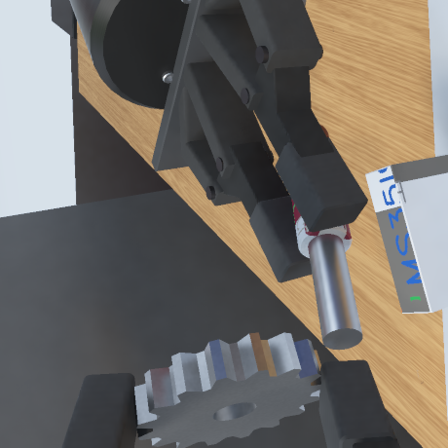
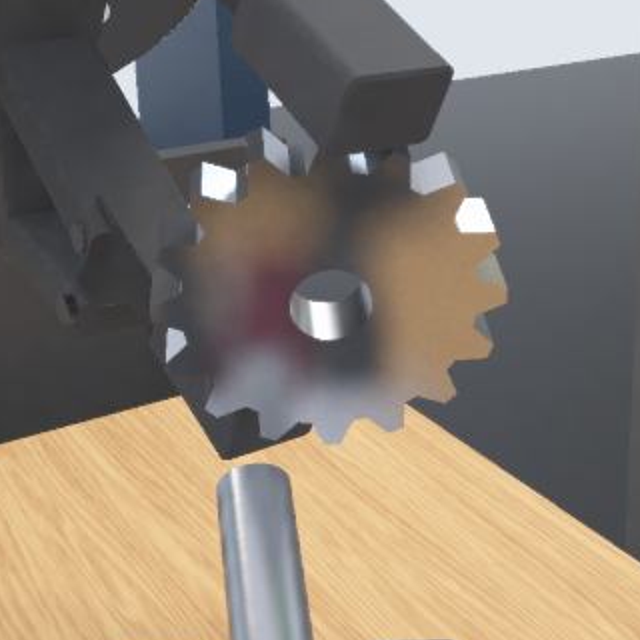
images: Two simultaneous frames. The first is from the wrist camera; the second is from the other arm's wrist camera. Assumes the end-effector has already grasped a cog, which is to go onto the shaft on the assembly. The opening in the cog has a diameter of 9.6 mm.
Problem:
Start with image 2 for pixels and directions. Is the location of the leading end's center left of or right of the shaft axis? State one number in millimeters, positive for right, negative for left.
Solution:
12.6
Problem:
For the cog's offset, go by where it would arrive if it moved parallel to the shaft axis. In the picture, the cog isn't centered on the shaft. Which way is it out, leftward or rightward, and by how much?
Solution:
Rightward, 12.6 mm
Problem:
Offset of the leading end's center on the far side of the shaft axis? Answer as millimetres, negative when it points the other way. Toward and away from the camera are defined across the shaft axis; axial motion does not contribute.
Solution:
-23.7
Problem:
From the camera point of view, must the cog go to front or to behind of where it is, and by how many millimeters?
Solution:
To behind, 23.7 mm
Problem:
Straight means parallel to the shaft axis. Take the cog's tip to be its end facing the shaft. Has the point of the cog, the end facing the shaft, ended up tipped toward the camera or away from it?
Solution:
Toward the camera
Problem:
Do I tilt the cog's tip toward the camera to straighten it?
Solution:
No.
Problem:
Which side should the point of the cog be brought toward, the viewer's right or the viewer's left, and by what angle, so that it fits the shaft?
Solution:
The viewer's right, 3°
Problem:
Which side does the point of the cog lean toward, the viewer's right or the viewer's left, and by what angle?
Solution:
The viewer's left, 3°
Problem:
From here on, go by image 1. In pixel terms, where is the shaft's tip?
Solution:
(342, 339)
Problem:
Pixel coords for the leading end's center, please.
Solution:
(227, 376)
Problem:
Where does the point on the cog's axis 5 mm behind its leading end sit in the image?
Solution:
(232, 399)
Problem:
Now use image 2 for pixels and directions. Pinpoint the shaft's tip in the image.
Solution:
(253, 486)
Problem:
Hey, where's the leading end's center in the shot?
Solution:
(331, 305)
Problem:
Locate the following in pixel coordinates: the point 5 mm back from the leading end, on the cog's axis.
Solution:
(327, 282)
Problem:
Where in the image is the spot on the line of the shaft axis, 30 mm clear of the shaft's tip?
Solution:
(233, 314)
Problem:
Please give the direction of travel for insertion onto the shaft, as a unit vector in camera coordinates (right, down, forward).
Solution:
[0.16, 0.64, -0.75]
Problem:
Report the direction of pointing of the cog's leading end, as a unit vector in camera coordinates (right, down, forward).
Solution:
[0.10, 0.48, -0.87]
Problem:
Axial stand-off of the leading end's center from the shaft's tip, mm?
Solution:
5.7 mm
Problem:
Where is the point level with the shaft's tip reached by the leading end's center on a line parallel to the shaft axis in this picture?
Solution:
(338, 341)
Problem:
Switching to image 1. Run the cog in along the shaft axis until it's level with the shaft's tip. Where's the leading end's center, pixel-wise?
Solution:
(227, 353)
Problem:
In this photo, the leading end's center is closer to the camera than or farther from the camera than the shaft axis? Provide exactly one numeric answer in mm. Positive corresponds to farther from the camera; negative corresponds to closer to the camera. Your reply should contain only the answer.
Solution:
0.6
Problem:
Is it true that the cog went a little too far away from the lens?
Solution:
Yes
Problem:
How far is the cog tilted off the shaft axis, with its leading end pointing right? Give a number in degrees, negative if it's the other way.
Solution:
-9
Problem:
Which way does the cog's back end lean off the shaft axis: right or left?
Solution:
right
